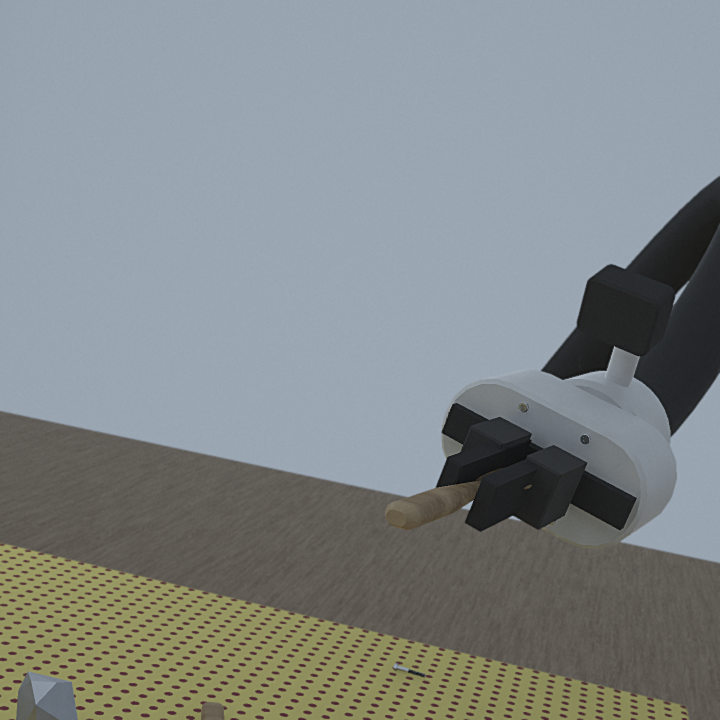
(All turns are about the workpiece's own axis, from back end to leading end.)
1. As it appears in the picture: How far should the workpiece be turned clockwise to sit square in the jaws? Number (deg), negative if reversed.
+14
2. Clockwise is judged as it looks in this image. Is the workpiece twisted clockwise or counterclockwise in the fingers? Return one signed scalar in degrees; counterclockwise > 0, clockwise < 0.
+14
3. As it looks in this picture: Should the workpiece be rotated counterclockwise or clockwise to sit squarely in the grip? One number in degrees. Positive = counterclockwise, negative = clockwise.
-14
